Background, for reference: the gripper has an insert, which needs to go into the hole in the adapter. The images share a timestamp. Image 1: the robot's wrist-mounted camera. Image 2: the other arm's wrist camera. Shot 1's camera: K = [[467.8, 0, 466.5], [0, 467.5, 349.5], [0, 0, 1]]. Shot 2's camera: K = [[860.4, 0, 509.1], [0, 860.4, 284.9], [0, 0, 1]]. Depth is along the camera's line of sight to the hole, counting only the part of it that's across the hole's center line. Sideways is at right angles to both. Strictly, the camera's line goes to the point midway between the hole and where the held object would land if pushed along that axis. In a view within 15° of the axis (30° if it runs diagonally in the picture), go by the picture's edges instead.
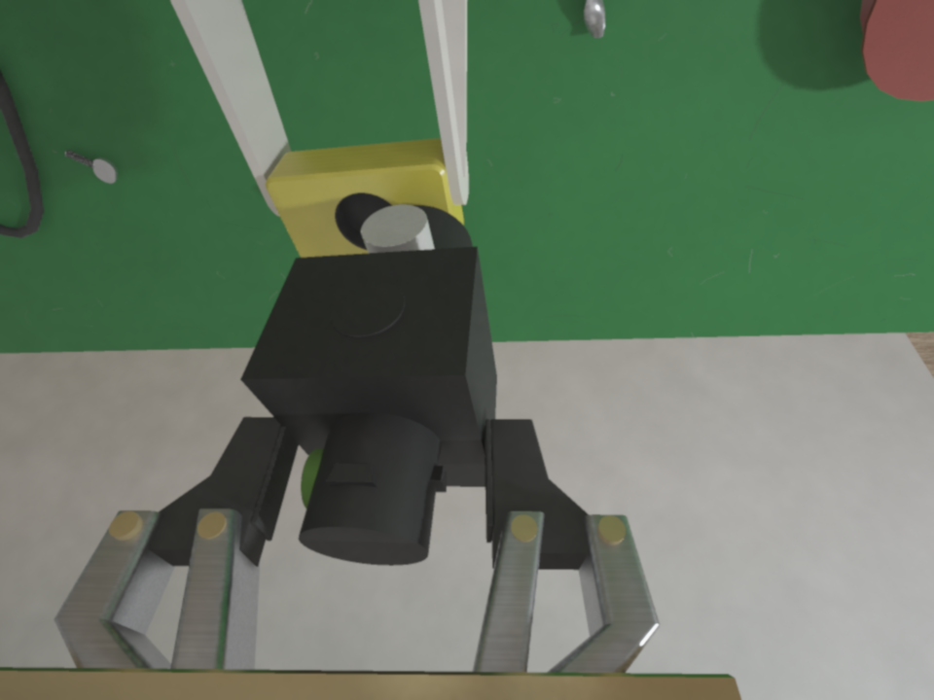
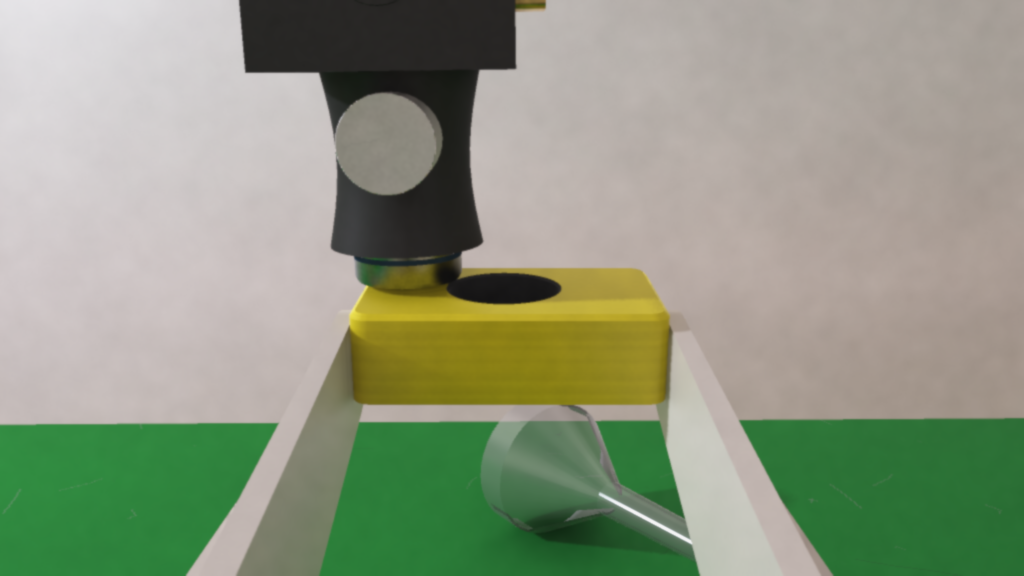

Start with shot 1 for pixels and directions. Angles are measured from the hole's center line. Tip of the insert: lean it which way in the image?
Right
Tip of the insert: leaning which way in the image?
Left
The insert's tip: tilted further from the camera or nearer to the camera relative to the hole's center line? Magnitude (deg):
nearer, 1°
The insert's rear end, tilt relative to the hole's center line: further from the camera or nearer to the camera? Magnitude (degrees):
further, 1°
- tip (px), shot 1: [427, 232]
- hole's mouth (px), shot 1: [369, 223]
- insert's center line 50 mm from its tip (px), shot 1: [401, 363]
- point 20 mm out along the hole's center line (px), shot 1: [352, 265]
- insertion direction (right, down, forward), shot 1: [0.09, -0.76, 0.64]
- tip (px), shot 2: [409, 276]
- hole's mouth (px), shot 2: [504, 287]
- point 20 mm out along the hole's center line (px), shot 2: [503, 179]
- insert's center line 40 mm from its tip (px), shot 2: [399, 56]
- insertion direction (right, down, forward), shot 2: [0.00, 0.96, 0.27]
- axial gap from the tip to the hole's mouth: 1.1 mm
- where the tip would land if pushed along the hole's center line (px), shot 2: [409, 282]
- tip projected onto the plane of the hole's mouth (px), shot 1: [428, 230]
